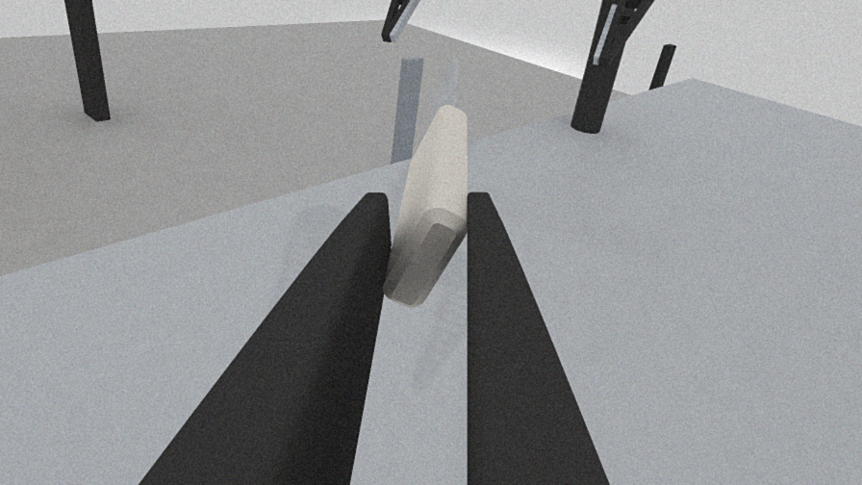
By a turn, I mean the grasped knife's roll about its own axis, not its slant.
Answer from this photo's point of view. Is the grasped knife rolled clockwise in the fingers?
yes

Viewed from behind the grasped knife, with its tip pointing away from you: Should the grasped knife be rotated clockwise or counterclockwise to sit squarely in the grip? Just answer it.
counterclockwise

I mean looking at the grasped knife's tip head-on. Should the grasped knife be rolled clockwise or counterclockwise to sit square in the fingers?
clockwise

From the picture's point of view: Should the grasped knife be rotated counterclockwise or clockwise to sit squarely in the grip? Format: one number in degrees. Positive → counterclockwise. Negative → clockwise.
+29

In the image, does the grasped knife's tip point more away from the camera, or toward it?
away
